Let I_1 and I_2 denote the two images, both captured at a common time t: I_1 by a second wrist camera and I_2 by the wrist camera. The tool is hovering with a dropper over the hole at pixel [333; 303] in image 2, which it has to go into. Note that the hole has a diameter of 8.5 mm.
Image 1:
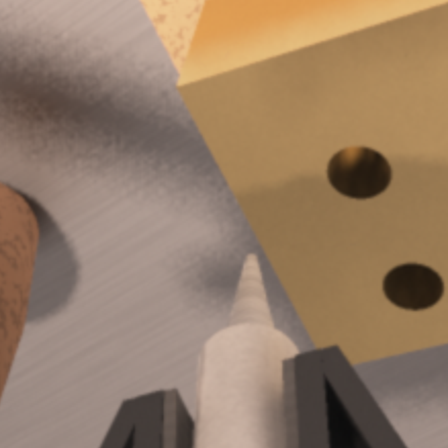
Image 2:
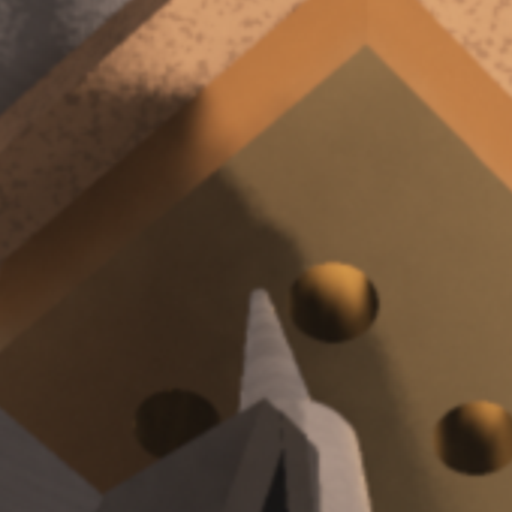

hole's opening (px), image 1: [359, 173]
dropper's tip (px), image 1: [251, 259]
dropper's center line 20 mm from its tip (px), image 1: [249, 359]
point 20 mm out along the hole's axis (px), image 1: [345, 270]
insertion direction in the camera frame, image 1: [0.13, -0.61, 0.78]
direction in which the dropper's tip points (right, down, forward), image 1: [0.00, -0.54, 0.84]
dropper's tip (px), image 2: [259, 296]
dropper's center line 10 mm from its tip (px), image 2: [269, 369]
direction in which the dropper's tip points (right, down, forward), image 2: [-0.10, -0.56, 0.82]
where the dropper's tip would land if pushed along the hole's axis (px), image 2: [267, 202]
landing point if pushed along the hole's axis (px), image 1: [269, 179]
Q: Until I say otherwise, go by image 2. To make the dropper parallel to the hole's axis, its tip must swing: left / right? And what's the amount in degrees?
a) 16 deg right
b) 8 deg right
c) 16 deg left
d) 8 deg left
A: b
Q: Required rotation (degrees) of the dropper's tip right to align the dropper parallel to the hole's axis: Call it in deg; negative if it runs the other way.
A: 8
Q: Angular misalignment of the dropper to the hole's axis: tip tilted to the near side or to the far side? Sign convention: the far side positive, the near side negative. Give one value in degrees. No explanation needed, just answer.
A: -5
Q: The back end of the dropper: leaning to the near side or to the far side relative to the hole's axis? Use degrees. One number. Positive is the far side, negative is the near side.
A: 5
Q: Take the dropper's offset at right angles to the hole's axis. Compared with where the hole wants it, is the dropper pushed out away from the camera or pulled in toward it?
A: Pulled in
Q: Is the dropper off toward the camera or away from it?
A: toward
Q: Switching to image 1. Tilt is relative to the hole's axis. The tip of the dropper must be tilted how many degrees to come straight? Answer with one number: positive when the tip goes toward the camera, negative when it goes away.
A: +6°
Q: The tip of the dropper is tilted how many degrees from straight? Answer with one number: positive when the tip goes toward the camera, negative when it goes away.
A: -6°
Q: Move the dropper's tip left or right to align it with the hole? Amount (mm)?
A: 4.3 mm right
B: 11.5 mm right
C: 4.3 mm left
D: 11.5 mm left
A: B
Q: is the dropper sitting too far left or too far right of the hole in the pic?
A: too far left
